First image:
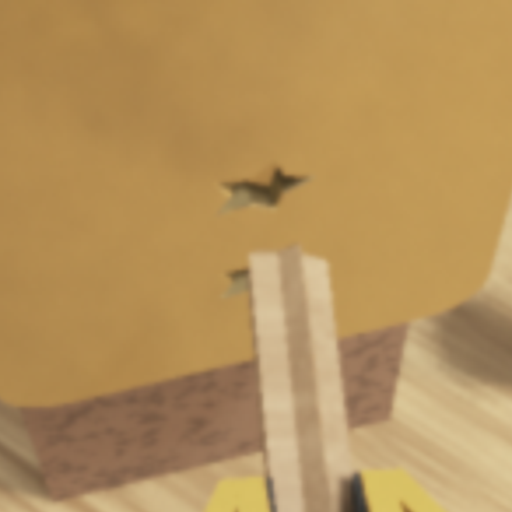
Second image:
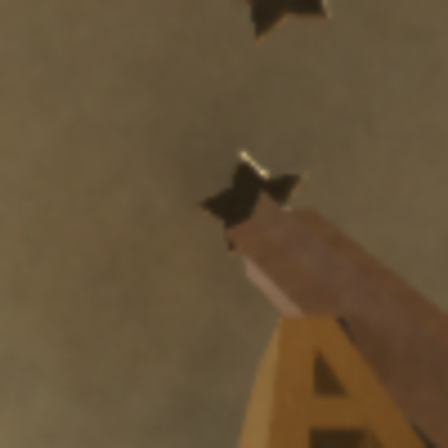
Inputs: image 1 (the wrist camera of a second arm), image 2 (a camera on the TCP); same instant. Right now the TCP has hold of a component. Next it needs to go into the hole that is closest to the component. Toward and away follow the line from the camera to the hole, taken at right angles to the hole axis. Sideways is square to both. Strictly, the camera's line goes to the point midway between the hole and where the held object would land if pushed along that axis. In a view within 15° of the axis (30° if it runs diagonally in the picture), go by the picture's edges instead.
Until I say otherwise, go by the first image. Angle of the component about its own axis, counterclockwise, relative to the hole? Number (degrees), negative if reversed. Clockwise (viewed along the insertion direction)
-3.2
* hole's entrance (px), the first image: (260, 190)
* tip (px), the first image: (282, 258)
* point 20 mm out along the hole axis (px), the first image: (315, 380)
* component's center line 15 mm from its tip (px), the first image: (298, 409)
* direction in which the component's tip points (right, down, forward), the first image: [-0.07, -0.83, 0.56]
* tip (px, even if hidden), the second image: (265, 230)
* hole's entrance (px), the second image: (253, 205)
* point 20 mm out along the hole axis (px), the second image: (300, 283)
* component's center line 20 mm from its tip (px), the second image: (364, 320)
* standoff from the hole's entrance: 7.5 mm
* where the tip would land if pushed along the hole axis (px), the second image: (250, 204)
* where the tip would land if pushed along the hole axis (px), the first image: (263, 189)
